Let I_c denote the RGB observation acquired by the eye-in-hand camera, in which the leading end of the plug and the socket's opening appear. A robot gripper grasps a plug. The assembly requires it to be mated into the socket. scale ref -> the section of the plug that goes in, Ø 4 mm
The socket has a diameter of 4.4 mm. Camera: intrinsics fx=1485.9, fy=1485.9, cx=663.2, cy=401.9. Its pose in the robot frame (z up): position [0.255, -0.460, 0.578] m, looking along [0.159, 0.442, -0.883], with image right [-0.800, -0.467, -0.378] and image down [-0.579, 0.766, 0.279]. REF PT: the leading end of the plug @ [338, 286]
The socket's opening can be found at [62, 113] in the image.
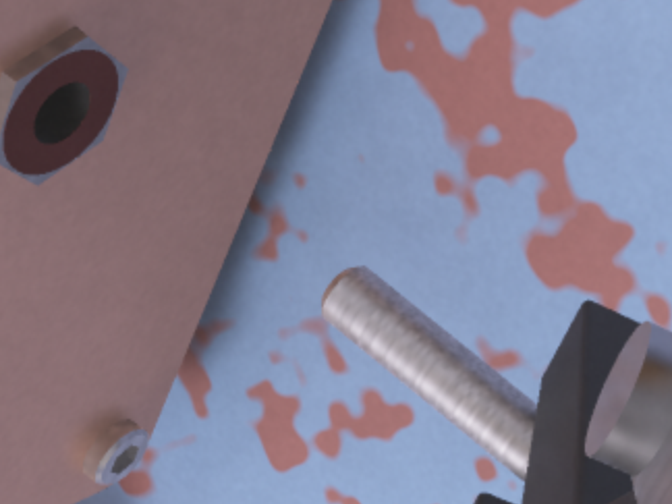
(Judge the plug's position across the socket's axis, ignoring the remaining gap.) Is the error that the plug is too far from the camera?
Yes
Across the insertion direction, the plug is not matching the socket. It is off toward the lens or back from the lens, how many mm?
Back from the lens, 2.6 mm.
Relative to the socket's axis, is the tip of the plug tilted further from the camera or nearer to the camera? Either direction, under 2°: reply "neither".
neither
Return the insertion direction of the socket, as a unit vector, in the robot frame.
[1.00, 0.00, 0.00]
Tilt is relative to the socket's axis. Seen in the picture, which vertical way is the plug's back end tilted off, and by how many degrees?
Down, 2°
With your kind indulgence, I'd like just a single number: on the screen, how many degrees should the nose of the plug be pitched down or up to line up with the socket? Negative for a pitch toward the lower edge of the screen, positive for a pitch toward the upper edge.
-2°
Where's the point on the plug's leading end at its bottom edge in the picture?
[323, 304]
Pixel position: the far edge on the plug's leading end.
[344, 291]
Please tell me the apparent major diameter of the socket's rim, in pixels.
73 px
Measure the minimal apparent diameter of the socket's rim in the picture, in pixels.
43 px
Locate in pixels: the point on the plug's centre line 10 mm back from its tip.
[464, 389]
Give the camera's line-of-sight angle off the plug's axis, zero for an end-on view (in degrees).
70°
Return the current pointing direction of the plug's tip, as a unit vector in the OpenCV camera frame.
[-0.78, -0.62, 0.14]
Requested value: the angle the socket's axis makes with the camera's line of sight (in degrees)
57°
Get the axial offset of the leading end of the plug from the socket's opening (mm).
19.4 mm
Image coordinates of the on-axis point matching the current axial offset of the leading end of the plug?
[308, 296]
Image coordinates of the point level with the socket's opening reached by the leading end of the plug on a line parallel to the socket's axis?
[98, 108]
